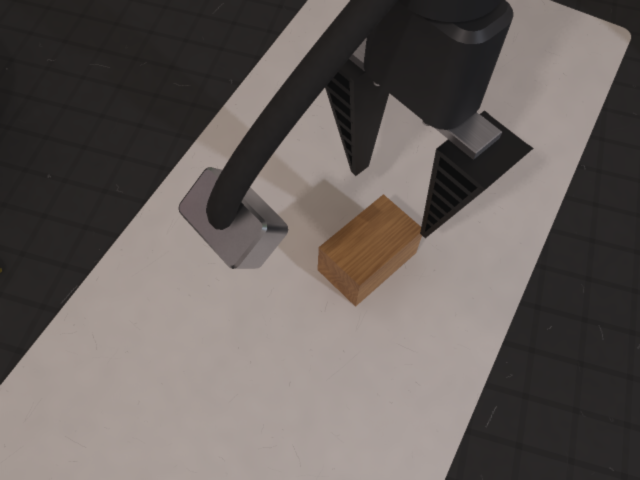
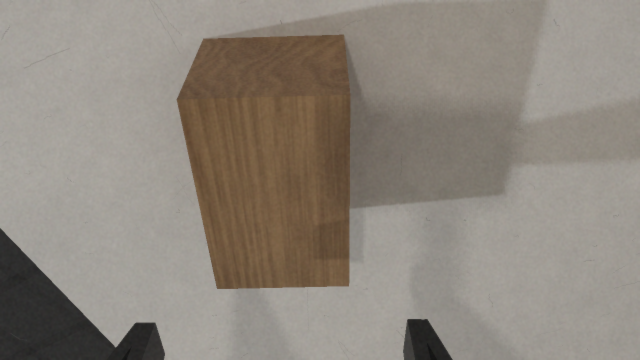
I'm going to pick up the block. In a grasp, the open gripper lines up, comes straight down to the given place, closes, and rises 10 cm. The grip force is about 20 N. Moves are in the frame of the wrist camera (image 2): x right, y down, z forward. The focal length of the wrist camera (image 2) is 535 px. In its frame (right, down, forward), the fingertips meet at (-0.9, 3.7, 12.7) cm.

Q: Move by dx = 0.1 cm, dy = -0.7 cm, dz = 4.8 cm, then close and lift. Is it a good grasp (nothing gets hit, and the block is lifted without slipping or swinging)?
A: No
